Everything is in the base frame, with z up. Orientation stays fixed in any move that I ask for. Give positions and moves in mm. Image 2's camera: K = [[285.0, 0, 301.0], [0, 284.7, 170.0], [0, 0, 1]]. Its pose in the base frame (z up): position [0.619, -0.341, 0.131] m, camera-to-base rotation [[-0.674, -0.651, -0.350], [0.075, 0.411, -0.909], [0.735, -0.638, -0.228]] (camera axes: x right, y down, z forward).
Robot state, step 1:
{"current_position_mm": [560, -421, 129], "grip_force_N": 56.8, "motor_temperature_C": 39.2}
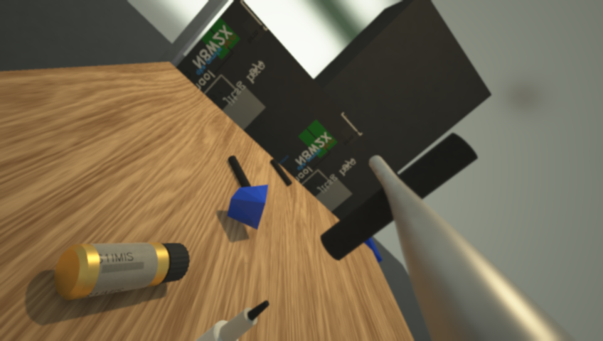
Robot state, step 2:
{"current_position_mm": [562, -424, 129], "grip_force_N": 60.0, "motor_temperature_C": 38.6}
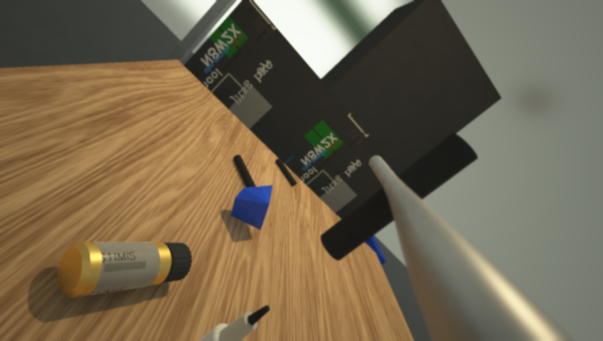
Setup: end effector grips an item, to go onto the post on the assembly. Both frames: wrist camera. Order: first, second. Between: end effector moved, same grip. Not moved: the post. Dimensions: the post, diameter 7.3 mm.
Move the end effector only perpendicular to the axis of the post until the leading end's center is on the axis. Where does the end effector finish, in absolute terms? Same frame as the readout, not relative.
[558, -423, 129]
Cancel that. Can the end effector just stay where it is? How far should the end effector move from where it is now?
[0, 0, 0]
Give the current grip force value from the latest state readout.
60.0 N
